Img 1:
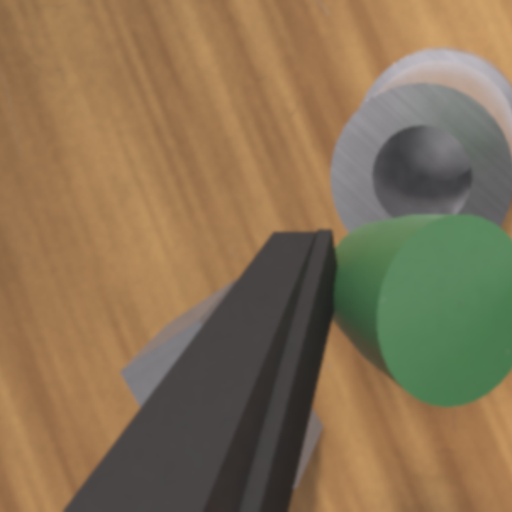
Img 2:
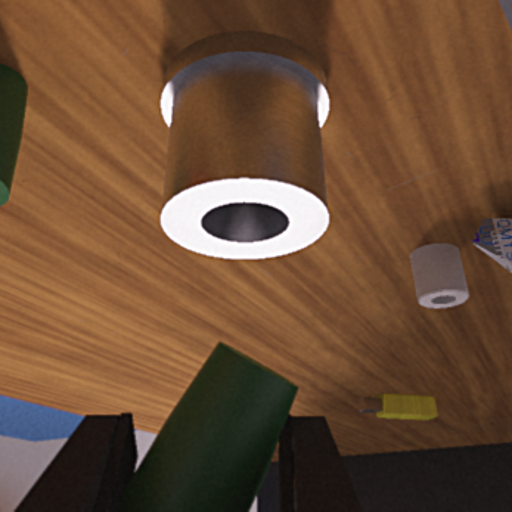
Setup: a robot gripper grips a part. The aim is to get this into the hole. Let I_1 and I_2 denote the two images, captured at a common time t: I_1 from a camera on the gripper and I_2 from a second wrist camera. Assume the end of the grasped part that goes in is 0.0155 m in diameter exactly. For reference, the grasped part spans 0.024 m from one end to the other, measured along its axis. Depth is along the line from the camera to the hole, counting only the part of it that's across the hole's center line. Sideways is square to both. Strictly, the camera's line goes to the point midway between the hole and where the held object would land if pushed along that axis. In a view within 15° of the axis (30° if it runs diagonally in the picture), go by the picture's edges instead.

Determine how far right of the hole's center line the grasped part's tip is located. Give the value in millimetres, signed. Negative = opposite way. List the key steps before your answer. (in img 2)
Tip at (258, 363), hole at (245, 223)
Gap along the axis ≈ 25.4 mm
Pushed straight in, it lands at (256, 209)
Its miss has a component of 11.6 px right
Scale that way ≈ 5.82 px/mm
Offset = 11.6 / 5.82 = 2.0 mm
So: 2.0
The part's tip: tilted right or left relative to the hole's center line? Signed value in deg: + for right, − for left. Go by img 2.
29
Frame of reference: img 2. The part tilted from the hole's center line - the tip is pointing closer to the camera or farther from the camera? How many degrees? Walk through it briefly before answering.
If it were straight, the part would be seen about 75° from end-on
It's seen about 92° from end-on
Its back end leans 92 - 75 = 17° farther from the camera, so its tip points closer to the camera
So: closer, 17°
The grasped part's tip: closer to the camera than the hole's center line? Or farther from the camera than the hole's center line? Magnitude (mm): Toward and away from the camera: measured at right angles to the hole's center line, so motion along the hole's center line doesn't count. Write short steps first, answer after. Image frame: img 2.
Img 2: tip at (258, 363), hole at (245, 223)
Img 1: tip at (375, 279), hole at (422, 176)
Let g be the gap along the axis, d the offset away from img 2's camera, and s the offset to the right in img 2
s ≈ 2.0 mm
In img 2 it looks 20.0 mm out along the axis: 0.89 g + 0.47 d - 0.01 s = 20.0
In img 1 it looks 13.1 mm out along the axis: 0.31 g - 0.87 d + 0.39 s = 13.1
Solving: g = 25.2 mm, d = -5.2 mm
So: closer, 5.2 mm
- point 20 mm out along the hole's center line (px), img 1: (400, 221)
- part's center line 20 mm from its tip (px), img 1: (440, 300)
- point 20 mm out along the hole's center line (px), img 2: (245, 337)
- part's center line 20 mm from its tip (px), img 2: (186, 502)
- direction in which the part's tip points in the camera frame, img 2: [0.48, -0.84, 0.26]
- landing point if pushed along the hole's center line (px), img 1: (408, 209)
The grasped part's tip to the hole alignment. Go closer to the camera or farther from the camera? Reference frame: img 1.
closer
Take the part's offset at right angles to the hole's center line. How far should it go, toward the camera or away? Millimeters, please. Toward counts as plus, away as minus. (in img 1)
+5.5 mm
